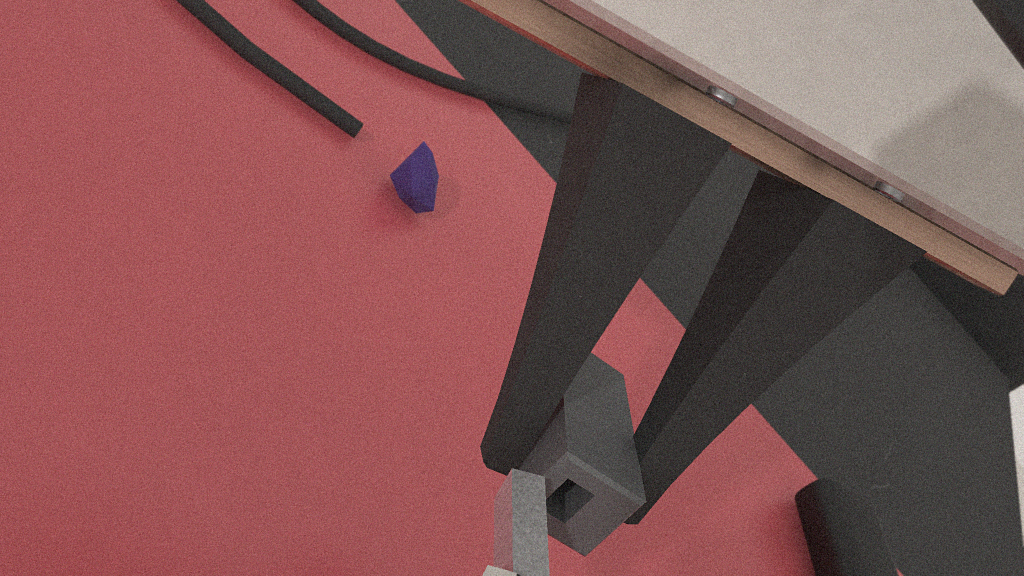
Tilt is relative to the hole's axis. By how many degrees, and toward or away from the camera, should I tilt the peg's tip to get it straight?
9 degrees, away from the camera.

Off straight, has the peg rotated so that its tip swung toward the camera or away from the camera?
Toward the camera

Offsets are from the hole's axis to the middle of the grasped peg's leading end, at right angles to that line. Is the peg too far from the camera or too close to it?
Too close to the camera, by 6 mm.

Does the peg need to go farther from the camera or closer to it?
Farther from the camera, by 6 mm.

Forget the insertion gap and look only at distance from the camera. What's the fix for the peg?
Move it away from the camera.

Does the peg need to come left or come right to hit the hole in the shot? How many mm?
Right, 8 mm

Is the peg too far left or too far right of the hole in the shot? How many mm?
Left, 8 mm

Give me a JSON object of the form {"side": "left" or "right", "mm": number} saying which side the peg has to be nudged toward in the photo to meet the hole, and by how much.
{"side": "right", "mm": 8}

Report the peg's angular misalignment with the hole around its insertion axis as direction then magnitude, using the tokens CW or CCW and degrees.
CCW 16

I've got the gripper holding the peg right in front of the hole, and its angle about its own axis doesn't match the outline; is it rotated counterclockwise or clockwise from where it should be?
It's rotated 16° counterclockwise from where it should be.

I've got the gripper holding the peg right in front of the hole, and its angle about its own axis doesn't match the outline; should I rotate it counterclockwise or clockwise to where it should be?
Rotate it 16° clockwise.
